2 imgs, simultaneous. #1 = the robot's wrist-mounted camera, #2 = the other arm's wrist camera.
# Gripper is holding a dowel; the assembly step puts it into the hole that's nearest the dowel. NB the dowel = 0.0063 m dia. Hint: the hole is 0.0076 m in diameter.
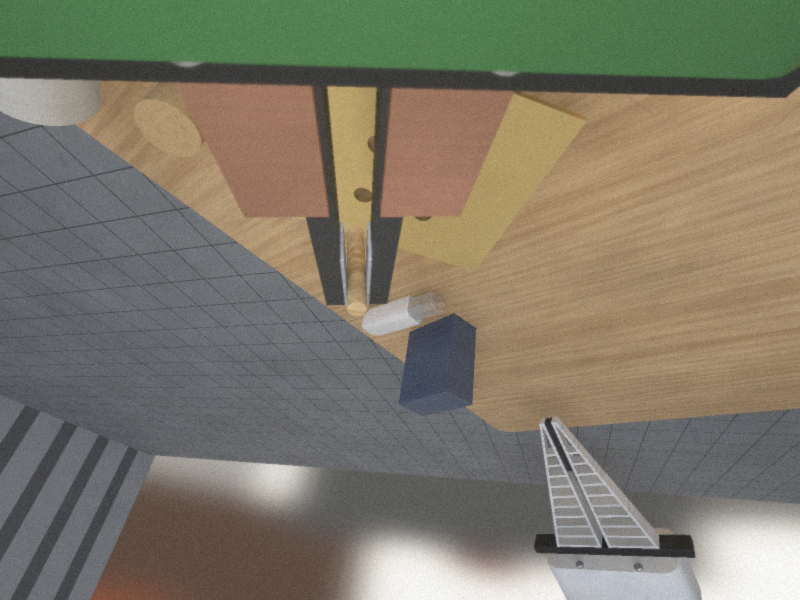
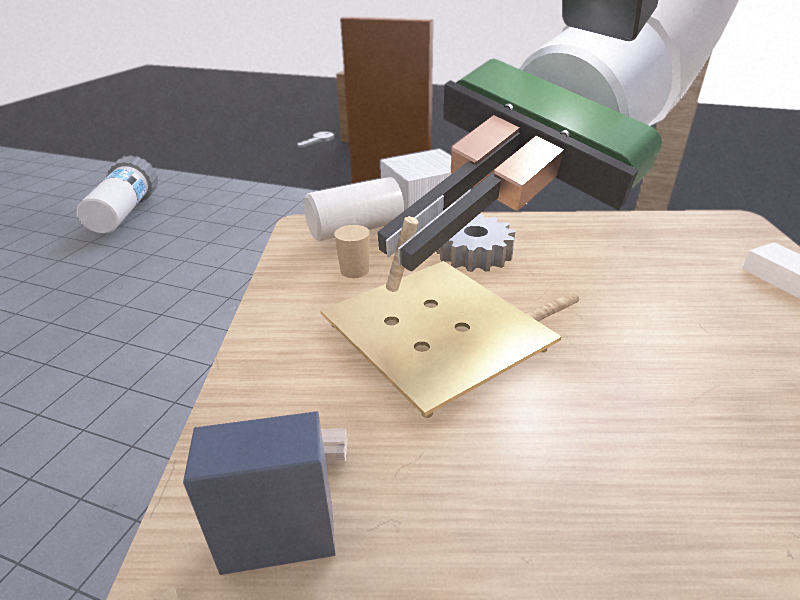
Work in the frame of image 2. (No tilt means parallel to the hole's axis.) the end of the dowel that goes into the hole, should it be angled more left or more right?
right
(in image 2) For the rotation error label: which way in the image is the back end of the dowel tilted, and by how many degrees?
Right, 14.5°
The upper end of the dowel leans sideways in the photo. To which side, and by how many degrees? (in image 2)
Right, 14.5°
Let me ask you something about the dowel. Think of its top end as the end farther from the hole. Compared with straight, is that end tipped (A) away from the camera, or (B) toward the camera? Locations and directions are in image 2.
B
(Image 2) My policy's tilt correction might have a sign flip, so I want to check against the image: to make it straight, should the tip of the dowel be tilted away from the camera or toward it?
The tip should be tilted toward the camera.
